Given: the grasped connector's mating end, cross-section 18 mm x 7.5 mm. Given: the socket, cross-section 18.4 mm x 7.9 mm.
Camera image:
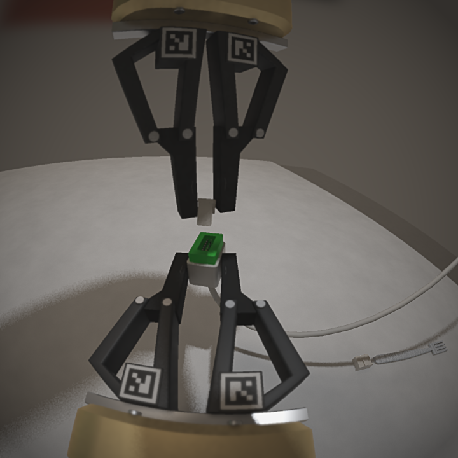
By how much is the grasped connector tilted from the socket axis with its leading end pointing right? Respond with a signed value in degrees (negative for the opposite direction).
-6

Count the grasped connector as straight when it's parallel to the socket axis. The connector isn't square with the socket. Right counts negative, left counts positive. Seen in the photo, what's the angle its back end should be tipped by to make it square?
6°

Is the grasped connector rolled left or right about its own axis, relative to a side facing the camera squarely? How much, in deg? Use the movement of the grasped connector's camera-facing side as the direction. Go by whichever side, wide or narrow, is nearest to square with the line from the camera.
3° left

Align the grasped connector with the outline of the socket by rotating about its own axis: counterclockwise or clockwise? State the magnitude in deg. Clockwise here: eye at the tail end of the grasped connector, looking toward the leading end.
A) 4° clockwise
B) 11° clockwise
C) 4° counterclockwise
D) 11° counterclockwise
B

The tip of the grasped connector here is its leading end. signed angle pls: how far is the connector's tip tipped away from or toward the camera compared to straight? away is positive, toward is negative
-23°

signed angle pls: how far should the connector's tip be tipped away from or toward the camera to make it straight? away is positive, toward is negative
+23°

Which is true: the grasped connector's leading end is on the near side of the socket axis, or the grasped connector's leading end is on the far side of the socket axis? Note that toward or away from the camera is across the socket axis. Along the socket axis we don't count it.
near side

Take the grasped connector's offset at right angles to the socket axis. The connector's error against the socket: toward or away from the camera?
Toward

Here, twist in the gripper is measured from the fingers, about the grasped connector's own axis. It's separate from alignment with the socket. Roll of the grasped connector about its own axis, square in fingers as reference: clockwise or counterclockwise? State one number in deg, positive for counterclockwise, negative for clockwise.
-19

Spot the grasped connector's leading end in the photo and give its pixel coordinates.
(204, 224)

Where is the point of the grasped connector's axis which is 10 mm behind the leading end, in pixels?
(206, 206)

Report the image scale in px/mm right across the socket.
1.6

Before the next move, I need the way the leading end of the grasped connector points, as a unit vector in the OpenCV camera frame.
[-0.08, 0.99, 0.08]

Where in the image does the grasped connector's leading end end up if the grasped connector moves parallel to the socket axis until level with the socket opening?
(205, 249)

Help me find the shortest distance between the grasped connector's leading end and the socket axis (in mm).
8.0
